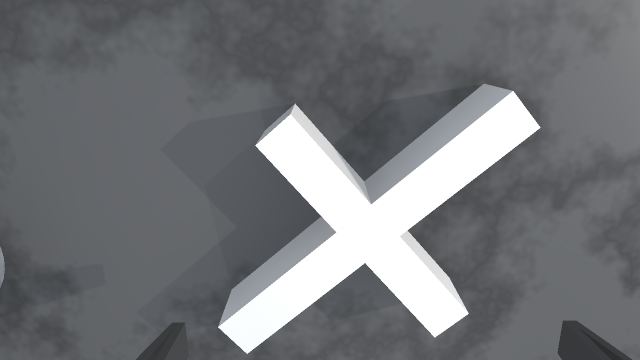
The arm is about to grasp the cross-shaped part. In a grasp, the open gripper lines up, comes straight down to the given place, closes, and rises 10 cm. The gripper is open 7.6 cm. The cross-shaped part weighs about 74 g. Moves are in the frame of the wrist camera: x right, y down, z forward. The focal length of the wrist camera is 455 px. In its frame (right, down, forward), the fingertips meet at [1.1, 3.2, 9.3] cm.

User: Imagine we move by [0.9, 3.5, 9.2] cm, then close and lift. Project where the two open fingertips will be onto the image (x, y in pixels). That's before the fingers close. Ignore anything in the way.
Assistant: [274, 346] and [462, 345]

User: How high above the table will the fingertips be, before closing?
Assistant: 1.1 cm

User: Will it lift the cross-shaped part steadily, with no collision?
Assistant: No.
